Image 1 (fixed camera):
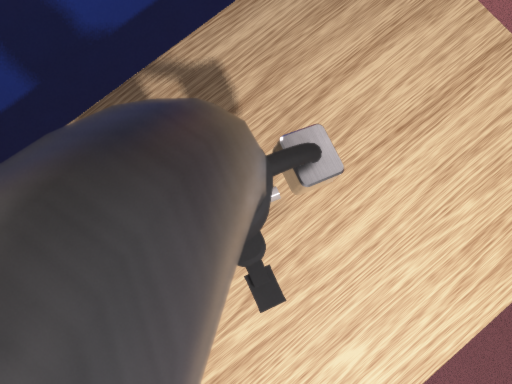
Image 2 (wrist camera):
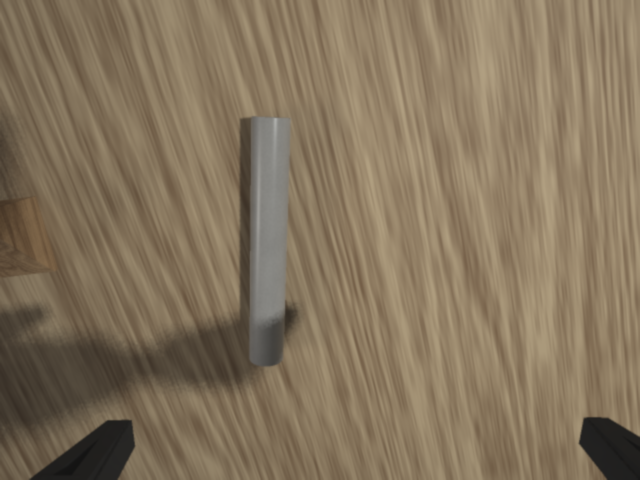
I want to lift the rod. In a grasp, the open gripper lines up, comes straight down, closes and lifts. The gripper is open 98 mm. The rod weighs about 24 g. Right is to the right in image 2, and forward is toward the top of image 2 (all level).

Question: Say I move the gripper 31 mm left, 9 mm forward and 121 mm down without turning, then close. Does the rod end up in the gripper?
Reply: Yes.
